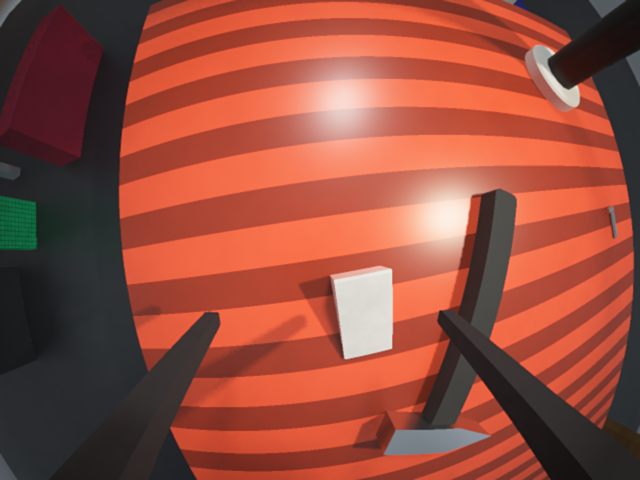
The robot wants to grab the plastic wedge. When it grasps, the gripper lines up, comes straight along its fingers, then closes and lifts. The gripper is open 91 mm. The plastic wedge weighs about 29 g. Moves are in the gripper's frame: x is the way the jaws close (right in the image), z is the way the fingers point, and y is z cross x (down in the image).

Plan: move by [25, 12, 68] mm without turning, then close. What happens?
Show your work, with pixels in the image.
Open fingertips: [291, 282] and [423, 280]
Their height above the table: 7 mm
Way in: clear.
The fingers overlap it by 18 mm from their tips.
Width at the pads: 36 mm
Once gripped, the pads press on it about 10° from head-on.
Weight: about 29 g
Center of mass: [363, 305]
The pads can hold that.
Answer: It's held firmly, and lifts cleanly.
